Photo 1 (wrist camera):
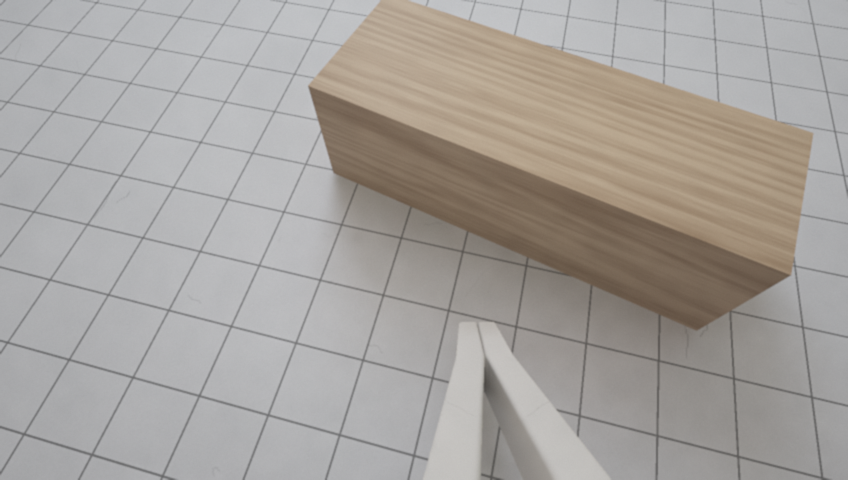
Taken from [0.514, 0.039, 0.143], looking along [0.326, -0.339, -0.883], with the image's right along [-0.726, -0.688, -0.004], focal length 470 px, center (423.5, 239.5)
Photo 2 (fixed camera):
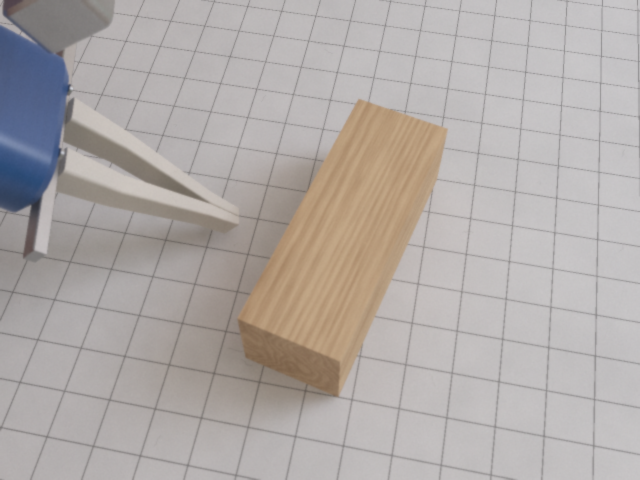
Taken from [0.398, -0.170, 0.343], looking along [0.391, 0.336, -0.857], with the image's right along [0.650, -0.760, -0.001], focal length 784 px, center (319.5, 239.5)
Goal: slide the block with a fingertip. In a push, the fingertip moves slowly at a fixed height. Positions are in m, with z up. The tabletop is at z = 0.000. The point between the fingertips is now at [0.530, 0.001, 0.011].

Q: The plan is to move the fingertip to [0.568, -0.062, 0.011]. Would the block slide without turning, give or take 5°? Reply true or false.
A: false

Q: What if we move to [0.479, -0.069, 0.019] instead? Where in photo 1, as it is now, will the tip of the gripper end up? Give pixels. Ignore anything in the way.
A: [775, 277]

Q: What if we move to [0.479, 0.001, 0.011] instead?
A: [633, 479]
